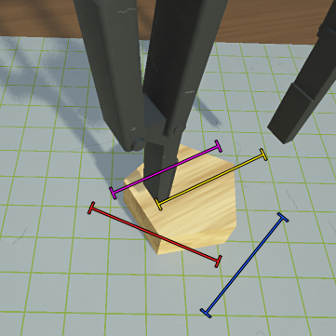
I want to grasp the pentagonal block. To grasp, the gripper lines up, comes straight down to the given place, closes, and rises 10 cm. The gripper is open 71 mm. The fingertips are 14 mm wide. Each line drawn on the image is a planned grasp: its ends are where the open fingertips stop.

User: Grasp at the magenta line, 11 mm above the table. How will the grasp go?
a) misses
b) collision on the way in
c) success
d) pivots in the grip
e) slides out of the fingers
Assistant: c
